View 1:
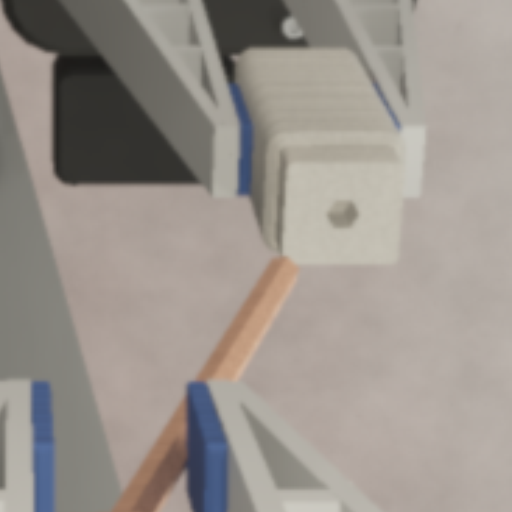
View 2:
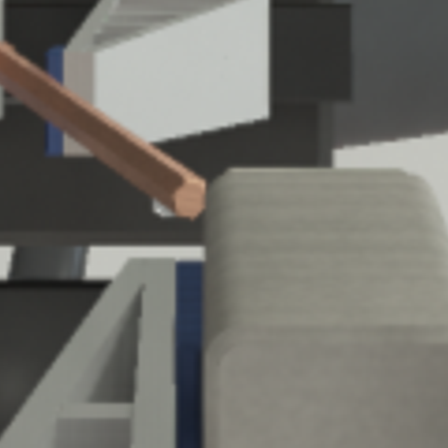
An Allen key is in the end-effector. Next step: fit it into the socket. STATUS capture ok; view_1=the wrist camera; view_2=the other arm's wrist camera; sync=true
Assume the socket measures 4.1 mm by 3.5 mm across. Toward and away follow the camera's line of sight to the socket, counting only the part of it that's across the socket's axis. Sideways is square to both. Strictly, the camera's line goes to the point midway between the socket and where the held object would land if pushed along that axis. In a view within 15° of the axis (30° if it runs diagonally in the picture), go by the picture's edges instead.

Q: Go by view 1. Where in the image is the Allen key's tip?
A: (284, 269)
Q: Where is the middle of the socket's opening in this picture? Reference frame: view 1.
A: (342, 214)
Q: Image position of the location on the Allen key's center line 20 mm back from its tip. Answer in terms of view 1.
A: (234, 351)
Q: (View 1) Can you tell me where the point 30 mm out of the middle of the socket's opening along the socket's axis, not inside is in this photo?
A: (396, 337)
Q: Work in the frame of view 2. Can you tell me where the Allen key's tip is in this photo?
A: (190, 198)
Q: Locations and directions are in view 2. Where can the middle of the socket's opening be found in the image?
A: (314, 253)
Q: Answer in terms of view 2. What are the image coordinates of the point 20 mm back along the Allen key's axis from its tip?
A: (104, 137)
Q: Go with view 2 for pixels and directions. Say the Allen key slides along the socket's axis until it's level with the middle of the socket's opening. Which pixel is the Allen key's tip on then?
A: (190, 262)
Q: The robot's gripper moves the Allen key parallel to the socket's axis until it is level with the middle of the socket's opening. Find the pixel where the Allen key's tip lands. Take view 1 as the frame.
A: (264, 208)
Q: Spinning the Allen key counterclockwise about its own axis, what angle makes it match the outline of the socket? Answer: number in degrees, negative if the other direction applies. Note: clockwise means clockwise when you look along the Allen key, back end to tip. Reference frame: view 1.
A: -18
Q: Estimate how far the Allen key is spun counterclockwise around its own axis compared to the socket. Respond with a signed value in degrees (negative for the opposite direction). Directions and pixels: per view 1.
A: 18
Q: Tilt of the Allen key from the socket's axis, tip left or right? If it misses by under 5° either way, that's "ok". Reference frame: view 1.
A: right
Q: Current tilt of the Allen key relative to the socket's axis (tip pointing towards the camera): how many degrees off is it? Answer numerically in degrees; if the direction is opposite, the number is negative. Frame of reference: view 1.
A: -9
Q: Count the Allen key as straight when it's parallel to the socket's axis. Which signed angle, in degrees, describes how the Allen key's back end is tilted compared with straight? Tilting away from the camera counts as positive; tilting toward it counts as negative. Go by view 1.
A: -9°
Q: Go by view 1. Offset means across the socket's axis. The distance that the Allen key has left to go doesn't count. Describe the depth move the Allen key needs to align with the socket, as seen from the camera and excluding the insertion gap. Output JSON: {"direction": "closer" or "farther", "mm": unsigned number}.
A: {"direction": "farther", "mm": 4.2}
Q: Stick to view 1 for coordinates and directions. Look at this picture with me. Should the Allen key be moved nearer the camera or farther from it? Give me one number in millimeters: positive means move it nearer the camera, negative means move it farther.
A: -4.2 mm
